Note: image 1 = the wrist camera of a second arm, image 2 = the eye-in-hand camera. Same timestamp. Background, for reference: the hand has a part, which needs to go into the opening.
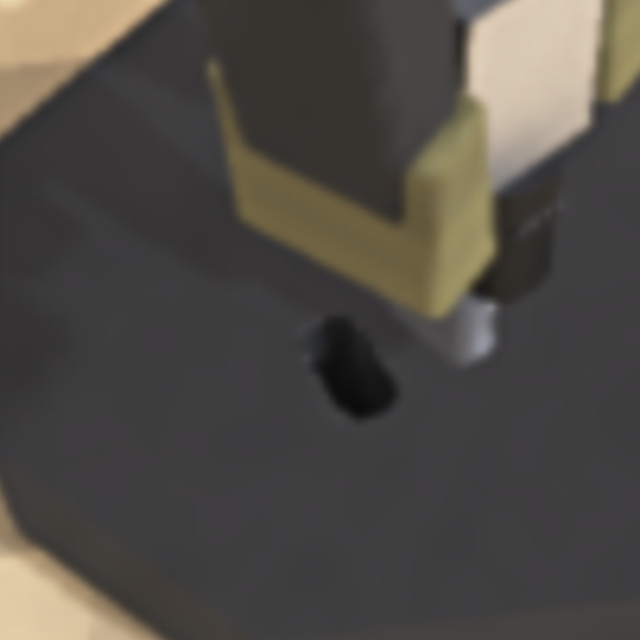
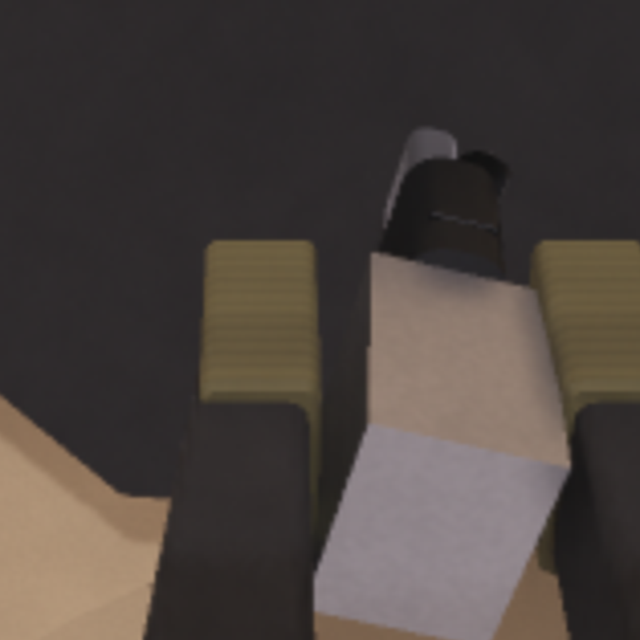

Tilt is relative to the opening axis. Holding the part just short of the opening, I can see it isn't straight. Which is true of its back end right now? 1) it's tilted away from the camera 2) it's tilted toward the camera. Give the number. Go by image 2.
2
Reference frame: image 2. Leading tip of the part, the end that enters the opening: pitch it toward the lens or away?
Toward the lens
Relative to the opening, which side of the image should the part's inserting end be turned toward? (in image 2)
Left
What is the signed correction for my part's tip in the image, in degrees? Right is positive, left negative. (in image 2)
-2°
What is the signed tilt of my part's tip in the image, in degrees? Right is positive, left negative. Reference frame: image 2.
2°
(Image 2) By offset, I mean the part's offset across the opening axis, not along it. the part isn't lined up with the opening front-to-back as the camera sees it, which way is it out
forward, toward the camera
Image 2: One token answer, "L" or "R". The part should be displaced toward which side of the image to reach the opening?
R
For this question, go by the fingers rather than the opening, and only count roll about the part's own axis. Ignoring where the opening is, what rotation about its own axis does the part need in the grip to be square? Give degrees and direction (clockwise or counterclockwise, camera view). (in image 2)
13° counterclockwise
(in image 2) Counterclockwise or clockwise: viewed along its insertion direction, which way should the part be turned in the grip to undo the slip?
It should be turned counterclockwise in the grip.
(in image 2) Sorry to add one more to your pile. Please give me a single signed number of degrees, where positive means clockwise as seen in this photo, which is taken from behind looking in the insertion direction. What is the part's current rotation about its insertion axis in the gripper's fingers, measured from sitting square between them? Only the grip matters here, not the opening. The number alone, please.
13
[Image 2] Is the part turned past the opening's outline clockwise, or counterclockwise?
counterclockwise
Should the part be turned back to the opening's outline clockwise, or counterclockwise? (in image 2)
clockwise
